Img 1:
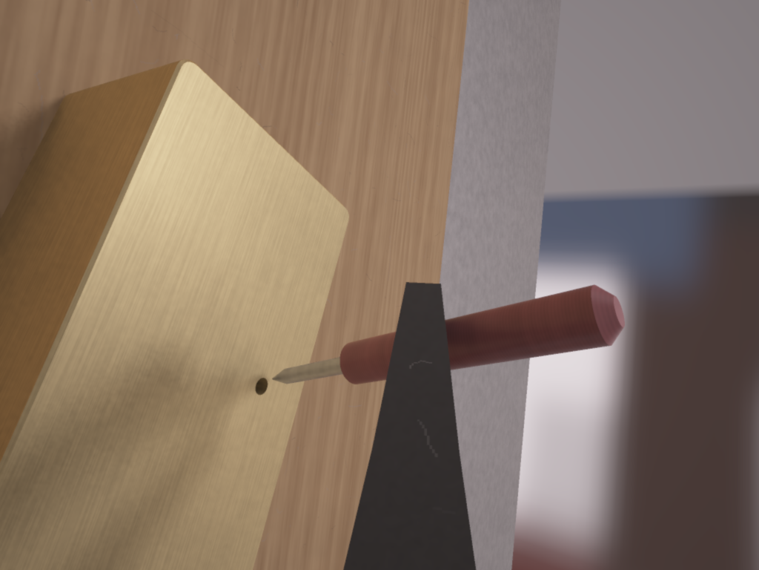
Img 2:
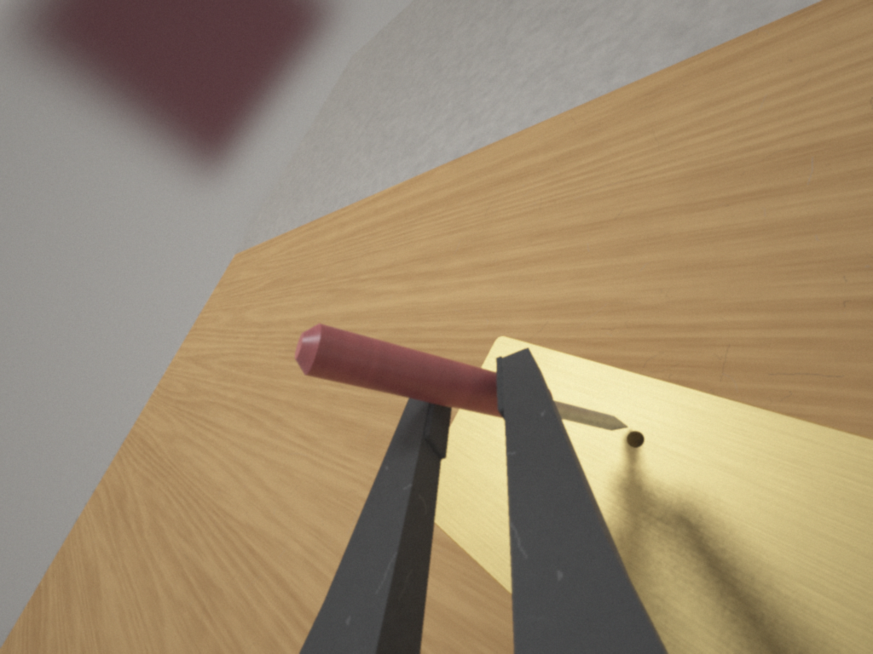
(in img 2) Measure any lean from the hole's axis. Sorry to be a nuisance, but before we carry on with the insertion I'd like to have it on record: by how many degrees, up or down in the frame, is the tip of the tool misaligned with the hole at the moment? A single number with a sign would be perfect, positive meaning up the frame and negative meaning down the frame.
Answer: +3°
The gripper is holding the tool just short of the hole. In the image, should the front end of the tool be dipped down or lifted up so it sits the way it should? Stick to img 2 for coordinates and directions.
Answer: down
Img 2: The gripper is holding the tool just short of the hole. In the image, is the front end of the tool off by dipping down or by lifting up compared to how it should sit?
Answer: up
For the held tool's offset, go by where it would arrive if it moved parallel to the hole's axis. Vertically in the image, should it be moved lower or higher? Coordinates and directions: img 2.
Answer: Lower
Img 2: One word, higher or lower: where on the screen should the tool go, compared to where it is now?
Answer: lower
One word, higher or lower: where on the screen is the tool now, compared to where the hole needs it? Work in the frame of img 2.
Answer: higher
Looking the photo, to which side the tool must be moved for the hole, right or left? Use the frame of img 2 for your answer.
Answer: Right
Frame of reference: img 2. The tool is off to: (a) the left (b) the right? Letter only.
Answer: a
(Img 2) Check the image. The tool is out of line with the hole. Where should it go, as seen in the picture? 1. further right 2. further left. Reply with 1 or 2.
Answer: 1
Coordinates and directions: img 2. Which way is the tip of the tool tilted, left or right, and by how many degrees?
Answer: Right, 20 degrees
